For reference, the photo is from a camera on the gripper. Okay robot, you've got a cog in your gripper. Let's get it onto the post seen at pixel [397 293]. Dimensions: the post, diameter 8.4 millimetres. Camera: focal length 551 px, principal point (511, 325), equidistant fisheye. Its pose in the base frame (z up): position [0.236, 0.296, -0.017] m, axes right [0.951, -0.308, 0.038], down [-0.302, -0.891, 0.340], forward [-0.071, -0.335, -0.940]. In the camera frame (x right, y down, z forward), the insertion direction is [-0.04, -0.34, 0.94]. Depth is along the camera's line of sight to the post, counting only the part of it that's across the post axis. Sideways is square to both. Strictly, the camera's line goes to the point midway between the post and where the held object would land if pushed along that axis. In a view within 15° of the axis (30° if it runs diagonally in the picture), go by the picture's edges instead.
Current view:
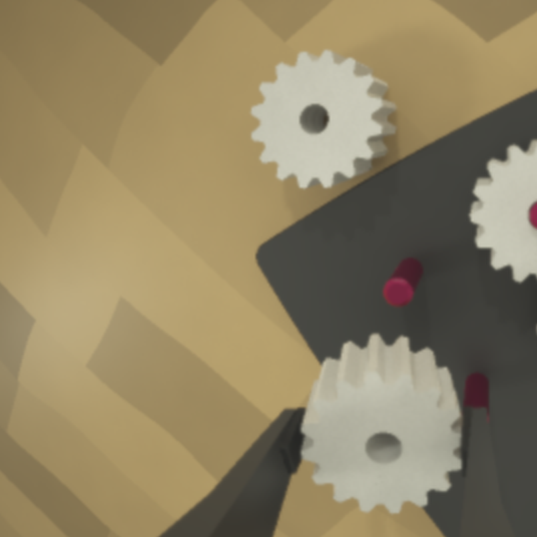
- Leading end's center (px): (383, 402)
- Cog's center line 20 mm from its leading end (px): (383, 440)
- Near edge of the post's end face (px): (401, 284)
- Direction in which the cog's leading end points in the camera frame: [-0.20, -0.33, 0.92]
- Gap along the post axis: 13 mm
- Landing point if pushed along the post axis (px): (391, 382)
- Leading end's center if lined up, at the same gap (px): (389, 307)

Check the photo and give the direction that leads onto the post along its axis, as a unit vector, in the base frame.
[0.00, 0.00, -1.00]

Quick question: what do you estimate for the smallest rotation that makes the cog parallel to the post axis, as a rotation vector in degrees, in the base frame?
[-3, -9, 0]

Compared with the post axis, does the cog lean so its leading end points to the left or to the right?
Left

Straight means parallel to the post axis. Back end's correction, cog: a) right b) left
b

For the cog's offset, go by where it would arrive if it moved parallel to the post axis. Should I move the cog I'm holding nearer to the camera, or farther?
I should move it nearer.

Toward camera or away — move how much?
26 mm toward the camera.

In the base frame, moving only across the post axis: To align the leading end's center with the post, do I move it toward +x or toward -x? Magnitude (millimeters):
+x, 12 mm
